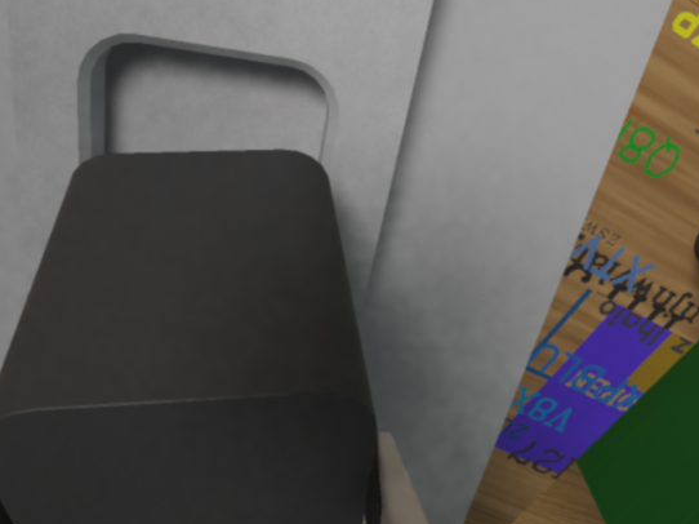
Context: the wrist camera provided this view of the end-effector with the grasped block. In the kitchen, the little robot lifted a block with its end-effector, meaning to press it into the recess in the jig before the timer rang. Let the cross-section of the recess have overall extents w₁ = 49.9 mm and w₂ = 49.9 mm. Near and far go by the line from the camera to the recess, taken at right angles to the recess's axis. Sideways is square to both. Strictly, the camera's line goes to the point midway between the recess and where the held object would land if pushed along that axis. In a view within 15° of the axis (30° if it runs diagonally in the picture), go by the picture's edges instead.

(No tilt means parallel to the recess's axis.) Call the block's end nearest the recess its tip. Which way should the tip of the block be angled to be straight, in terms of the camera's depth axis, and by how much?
Away from the camera, 9.0°
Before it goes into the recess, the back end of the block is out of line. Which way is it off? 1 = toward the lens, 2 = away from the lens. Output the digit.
2
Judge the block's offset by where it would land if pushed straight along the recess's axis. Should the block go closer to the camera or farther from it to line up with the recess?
Closer
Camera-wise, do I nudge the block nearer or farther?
nearer
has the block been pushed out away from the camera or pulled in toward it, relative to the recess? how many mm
pushed out away from the camera, 10.3 mm
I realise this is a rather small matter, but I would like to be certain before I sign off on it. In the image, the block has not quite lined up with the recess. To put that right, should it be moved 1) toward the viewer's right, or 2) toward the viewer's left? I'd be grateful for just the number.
2
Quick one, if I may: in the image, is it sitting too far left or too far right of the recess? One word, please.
right
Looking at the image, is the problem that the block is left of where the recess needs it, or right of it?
It's right of it.
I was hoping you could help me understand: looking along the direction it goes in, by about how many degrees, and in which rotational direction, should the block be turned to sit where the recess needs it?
7.9° clockwise
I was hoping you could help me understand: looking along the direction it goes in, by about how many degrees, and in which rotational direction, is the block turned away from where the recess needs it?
7.9° counterclockwise
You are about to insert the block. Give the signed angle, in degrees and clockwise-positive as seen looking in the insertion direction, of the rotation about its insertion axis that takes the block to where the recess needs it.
+7.9°
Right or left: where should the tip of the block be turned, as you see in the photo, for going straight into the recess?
right
